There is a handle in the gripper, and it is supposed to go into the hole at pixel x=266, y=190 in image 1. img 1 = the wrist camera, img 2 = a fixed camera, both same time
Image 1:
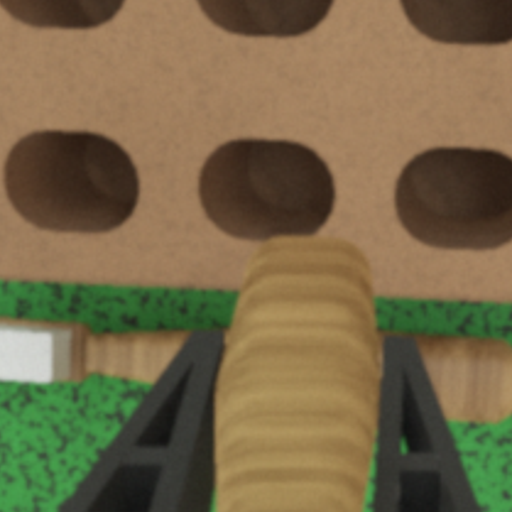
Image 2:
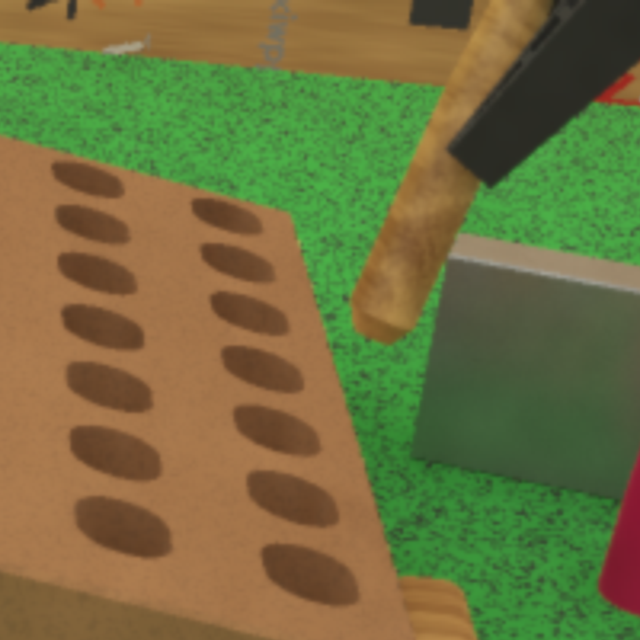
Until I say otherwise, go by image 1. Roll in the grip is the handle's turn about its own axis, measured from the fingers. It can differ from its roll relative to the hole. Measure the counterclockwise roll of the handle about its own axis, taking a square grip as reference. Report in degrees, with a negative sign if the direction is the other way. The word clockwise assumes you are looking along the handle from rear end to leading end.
0
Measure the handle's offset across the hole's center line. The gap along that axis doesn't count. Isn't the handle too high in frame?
No
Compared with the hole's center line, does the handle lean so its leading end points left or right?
left
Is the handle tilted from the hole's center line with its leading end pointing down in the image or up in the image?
up
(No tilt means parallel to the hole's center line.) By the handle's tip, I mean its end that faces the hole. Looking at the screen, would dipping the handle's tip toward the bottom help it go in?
Yes
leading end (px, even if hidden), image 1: (310, 265)
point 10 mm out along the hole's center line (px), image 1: (252, 199)
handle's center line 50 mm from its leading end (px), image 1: (296, 435)
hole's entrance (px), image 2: (292, 498)
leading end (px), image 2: (371, 335)
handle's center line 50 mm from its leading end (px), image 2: (499, 54)
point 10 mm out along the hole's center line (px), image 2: (311, 445)
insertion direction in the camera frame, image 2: [-0.26, 0.85, 0.45]
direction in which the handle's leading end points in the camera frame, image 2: [-0.37, 0.88, 0.31]
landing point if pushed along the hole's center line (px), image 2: (320, 480)
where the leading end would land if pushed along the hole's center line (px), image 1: (339, 232)
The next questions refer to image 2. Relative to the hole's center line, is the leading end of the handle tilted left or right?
left
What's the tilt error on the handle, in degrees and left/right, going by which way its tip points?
5° left
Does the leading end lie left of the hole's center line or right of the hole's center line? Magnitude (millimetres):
right, 3.5 mm
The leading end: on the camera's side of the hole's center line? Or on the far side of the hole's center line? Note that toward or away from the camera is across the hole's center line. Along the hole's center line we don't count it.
far side
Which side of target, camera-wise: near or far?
Far.
